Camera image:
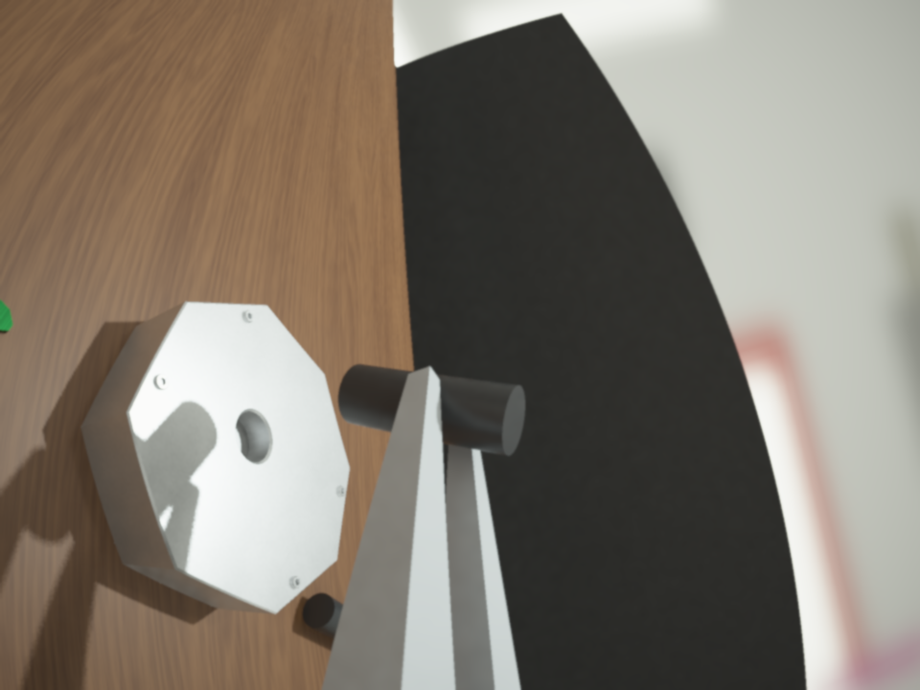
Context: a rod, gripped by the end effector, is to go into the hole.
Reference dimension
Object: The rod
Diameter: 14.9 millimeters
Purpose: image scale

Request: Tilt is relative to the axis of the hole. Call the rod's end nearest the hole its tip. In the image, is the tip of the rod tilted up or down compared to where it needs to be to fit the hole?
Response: up

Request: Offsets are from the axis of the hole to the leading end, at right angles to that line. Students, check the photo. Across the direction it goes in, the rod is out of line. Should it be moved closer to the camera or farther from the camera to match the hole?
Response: Farther

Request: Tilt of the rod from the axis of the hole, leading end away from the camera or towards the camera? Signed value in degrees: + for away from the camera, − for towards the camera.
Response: 9

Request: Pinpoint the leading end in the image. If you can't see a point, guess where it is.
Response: [356, 393]

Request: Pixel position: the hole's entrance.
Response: [254, 436]

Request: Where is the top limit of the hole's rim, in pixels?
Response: [248, 410]

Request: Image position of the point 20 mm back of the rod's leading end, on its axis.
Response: [428, 406]

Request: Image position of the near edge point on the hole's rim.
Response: [237, 440]

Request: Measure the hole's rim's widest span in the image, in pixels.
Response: 52

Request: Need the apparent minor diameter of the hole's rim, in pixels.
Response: 33

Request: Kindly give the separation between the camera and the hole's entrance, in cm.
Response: 14.2 cm

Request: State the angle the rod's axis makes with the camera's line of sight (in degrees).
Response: 54

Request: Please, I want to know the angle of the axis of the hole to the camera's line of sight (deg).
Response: 48

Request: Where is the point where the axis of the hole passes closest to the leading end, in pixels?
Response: [367, 412]

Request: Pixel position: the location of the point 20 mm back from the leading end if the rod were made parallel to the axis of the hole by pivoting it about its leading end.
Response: [431, 375]

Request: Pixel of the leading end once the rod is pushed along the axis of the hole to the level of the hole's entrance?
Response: [243, 420]
